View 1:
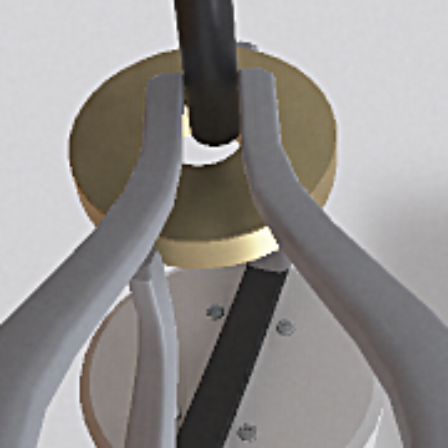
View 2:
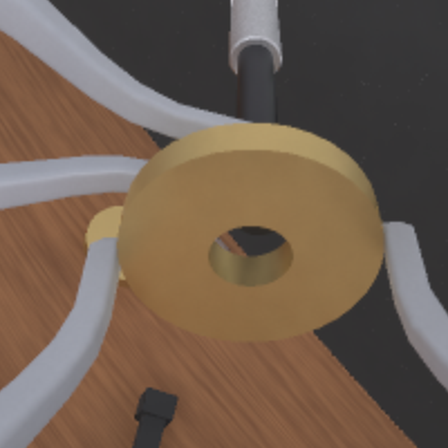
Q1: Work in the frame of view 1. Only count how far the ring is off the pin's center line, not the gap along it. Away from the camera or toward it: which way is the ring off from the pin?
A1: toward

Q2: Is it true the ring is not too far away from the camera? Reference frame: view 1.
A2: Yes

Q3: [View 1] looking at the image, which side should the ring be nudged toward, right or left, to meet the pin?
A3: right
